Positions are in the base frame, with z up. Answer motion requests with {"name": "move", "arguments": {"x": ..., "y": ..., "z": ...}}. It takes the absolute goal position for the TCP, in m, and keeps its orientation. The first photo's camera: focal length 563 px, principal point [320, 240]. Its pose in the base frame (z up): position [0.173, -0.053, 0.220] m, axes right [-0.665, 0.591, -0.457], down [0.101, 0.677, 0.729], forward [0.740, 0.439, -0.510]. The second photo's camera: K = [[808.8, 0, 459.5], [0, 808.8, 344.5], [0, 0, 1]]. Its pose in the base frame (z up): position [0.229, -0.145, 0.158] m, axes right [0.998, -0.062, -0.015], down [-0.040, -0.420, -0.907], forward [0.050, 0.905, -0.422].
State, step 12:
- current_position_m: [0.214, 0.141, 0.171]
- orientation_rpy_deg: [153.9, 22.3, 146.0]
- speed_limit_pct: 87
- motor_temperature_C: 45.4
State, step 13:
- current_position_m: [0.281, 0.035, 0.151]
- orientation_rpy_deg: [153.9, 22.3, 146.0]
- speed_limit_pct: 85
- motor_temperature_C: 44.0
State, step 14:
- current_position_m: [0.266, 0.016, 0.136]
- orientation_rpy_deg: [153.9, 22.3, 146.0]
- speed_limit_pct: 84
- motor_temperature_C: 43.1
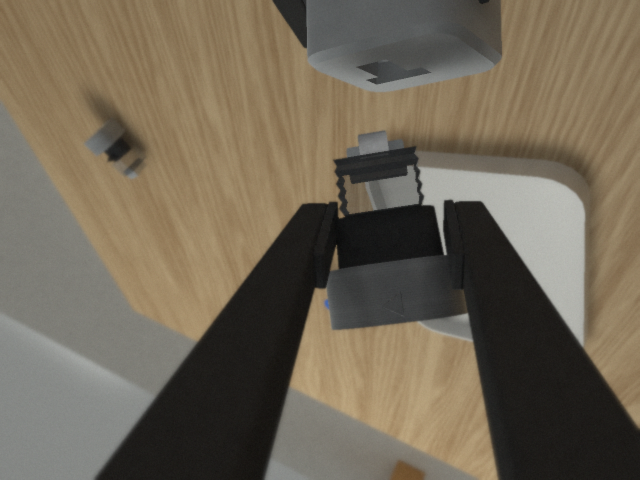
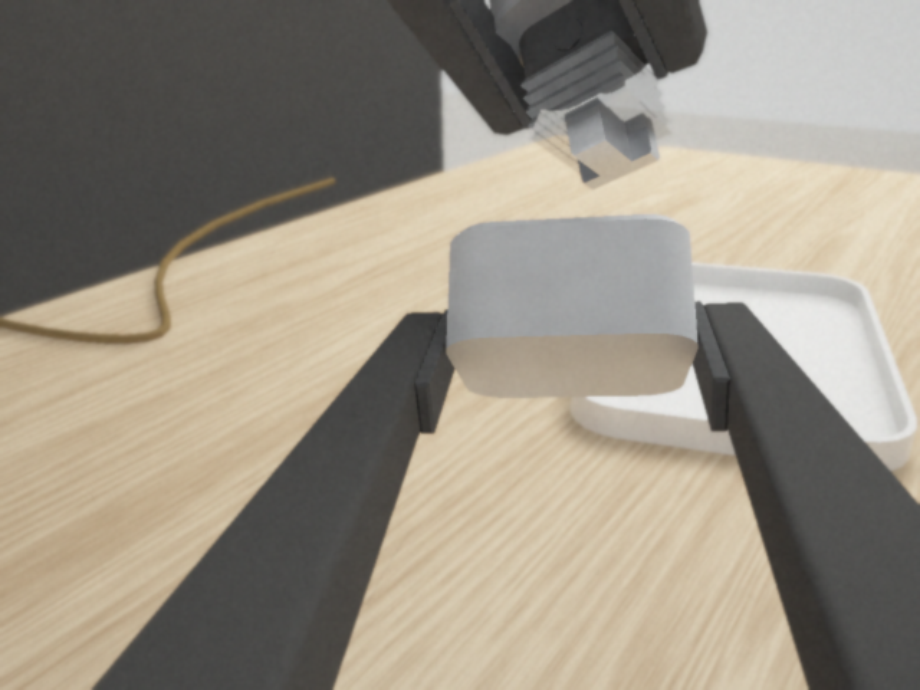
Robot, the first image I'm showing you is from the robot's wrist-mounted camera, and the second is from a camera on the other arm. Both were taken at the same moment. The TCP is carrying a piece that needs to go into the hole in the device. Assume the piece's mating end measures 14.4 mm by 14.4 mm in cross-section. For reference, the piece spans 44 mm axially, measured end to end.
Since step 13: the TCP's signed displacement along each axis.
[-0.015, -0.019, -0.015]
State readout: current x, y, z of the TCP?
[0.266, 0.016, 0.136]
